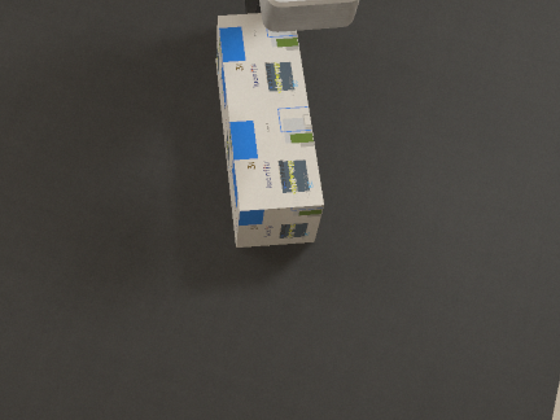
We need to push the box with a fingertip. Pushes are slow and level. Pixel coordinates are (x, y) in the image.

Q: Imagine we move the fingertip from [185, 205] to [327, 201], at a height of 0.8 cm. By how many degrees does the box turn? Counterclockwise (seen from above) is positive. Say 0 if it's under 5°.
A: 46
